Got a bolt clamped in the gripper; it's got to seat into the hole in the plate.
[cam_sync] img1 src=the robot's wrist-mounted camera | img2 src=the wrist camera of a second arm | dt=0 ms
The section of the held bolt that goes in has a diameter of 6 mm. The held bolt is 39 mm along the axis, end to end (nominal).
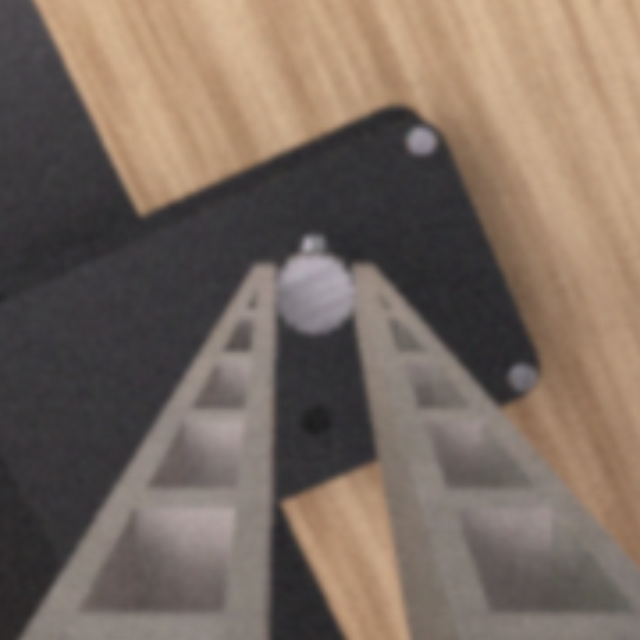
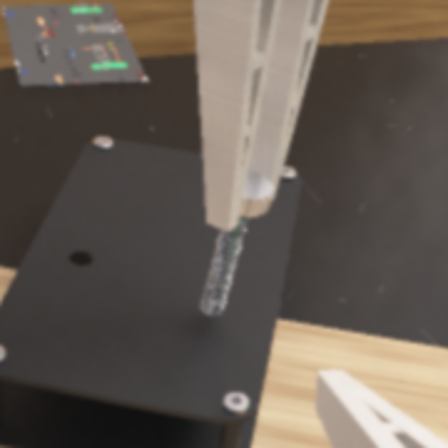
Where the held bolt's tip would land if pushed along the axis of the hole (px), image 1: (313, 242)

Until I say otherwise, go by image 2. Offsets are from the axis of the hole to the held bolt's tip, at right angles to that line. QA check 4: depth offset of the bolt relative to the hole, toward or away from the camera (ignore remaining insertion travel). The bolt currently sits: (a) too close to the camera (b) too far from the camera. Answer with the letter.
a

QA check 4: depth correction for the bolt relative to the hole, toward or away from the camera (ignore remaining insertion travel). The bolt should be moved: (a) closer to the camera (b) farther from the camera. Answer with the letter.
b
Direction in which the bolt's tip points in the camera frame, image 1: [0.04, -0.05, 1.00]
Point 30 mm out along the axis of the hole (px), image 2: (85, 167)
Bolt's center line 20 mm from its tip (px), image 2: (228, 248)
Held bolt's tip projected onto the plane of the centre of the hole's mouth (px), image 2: (209, 320)

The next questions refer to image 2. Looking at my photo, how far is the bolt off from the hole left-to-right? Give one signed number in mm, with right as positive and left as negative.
+36.4 mm

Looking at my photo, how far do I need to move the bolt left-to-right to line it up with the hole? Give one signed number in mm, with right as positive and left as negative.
-36.4 mm
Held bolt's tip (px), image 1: (315, 247)
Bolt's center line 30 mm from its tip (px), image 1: (314, 281)
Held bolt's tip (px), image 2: (211, 309)
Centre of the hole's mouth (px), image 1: (316, 420)
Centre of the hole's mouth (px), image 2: (81, 258)
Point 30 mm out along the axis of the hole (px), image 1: (325, 495)
